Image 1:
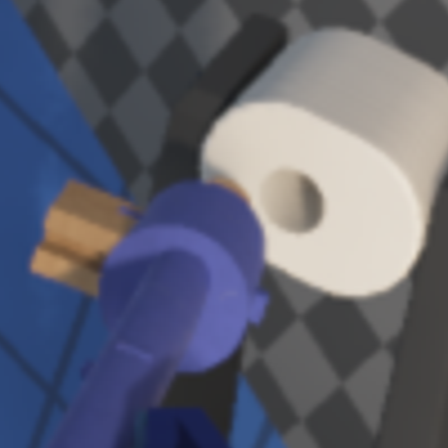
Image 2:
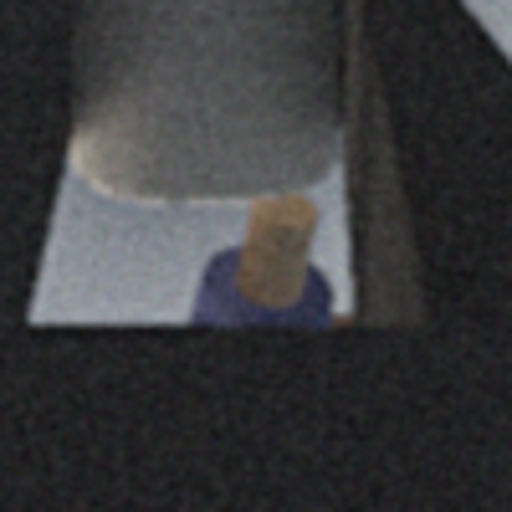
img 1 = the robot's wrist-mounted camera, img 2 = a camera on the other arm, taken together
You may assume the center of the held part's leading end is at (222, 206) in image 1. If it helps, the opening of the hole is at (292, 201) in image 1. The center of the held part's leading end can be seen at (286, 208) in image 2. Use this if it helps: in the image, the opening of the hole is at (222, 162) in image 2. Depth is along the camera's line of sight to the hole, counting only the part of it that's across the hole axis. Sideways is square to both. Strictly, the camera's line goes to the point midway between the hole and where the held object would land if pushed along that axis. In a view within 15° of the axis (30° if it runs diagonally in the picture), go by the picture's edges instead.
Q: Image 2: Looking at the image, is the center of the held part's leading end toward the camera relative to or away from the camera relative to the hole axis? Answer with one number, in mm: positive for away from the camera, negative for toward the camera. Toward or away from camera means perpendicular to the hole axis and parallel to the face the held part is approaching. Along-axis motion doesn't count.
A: -1
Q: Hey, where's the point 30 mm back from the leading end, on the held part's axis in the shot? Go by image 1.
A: (128, 383)
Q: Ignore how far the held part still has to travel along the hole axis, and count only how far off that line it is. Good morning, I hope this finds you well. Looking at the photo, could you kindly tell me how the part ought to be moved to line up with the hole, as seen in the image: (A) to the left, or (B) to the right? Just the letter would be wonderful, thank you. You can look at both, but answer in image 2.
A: A
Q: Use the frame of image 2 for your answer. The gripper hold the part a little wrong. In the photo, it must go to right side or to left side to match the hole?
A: Left side
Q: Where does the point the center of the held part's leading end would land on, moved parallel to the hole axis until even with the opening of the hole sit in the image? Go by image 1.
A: (237, 188)
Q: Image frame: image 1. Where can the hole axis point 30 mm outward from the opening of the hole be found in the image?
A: (134, 397)
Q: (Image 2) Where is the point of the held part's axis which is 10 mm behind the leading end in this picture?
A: (261, 315)
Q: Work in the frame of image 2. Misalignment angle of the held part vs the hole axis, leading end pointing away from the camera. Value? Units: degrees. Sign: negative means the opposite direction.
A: -7
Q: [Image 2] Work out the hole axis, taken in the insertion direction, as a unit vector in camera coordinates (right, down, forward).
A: [0.03, -0.95, -0.30]
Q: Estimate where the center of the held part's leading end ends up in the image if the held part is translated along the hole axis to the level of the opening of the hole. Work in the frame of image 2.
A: (287, 169)
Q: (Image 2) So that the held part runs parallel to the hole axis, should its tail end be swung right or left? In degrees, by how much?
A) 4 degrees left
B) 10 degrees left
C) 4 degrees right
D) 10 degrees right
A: D
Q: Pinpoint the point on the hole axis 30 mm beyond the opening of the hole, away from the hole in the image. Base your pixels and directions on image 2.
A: (216, 510)
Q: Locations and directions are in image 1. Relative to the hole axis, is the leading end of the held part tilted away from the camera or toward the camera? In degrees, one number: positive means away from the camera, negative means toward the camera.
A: 11
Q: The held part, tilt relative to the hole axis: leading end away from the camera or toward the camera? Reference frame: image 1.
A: Away
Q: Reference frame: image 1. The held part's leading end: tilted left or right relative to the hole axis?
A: Left
